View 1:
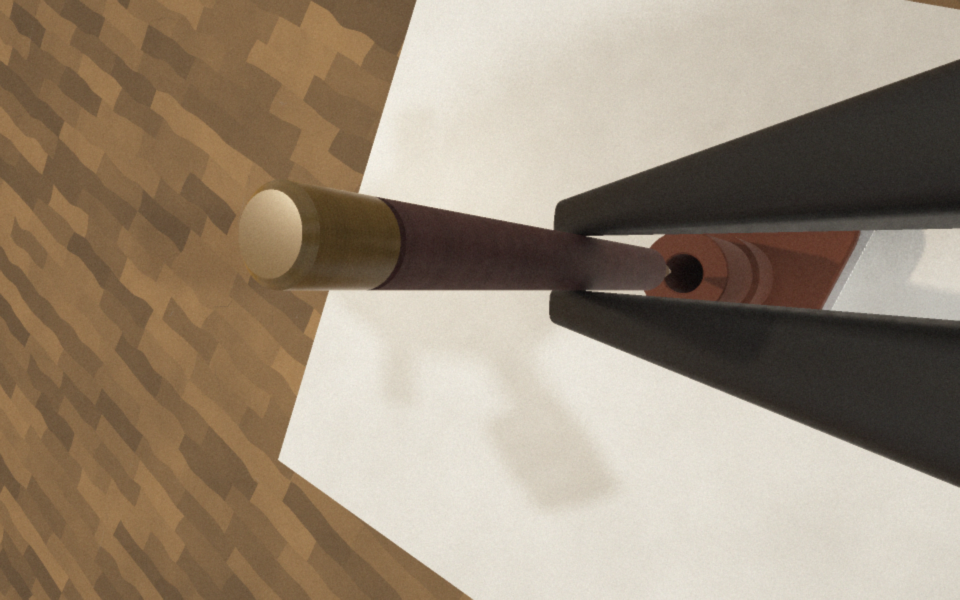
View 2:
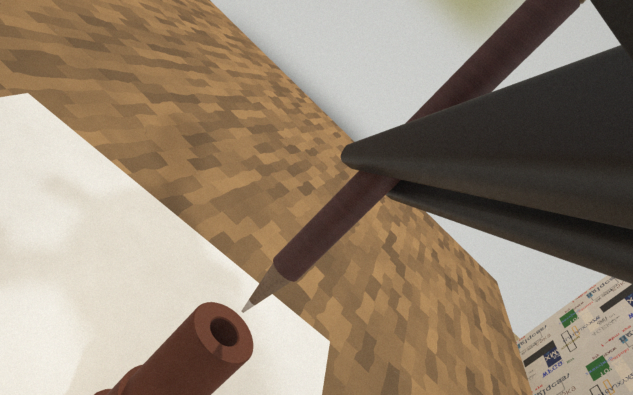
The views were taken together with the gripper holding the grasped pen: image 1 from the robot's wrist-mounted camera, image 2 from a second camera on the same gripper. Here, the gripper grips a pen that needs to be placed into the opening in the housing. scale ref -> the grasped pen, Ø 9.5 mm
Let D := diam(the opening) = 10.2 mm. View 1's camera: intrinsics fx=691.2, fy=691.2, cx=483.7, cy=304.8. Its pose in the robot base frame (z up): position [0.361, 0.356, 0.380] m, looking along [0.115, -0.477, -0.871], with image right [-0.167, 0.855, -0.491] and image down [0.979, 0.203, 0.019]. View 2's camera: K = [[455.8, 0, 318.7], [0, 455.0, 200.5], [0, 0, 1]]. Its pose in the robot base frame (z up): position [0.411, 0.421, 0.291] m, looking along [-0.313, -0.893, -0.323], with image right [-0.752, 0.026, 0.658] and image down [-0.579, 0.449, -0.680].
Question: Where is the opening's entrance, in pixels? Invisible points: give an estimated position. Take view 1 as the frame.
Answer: (683, 273)
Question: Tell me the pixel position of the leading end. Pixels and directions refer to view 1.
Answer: (669, 271)
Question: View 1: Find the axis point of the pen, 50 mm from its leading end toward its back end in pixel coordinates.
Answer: (599, 264)
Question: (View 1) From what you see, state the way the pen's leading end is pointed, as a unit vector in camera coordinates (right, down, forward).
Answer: [0.49, -0.02, 0.87]
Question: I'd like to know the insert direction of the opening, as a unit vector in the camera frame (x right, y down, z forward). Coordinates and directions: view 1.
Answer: [0.49, -0.02, 0.87]
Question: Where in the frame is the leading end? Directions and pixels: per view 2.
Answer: (242, 311)
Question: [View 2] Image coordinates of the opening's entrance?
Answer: (224, 331)
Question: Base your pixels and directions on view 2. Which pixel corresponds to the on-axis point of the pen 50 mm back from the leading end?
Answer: (354, 200)
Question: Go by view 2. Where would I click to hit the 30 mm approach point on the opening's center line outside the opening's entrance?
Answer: (286, 270)
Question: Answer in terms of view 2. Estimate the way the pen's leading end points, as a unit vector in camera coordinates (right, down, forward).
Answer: [-0.66, 0.68, 0.32]
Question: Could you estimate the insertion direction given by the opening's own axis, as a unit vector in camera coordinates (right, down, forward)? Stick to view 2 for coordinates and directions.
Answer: [-0.66, 0.68, 0.32]
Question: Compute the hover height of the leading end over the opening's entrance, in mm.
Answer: 8.7 mm
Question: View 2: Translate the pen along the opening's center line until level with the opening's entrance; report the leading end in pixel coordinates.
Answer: (225, 328)
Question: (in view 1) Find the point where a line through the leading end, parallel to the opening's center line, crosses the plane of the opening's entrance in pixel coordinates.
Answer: (677, 272)
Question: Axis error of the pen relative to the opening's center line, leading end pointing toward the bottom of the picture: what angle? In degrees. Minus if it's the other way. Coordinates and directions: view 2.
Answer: 0
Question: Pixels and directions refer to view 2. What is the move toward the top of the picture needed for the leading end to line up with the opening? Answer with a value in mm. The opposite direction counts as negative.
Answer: -0.5
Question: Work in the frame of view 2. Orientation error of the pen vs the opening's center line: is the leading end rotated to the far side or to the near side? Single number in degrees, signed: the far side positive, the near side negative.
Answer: 0
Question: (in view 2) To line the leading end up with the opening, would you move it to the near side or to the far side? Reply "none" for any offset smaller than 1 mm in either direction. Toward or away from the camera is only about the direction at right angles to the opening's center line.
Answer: Near side
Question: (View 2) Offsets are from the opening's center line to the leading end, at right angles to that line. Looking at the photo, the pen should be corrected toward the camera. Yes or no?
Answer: Yes
